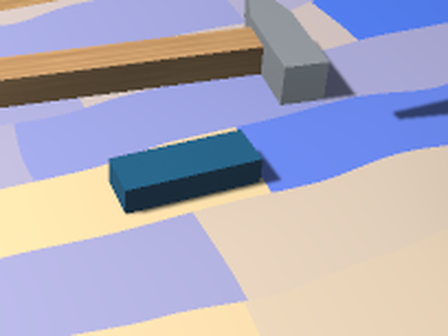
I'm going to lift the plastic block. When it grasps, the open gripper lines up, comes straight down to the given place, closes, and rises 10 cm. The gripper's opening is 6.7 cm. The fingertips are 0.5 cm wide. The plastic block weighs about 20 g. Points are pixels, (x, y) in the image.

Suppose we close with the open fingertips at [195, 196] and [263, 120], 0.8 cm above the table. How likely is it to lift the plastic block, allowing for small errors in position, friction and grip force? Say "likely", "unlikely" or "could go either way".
could go either way
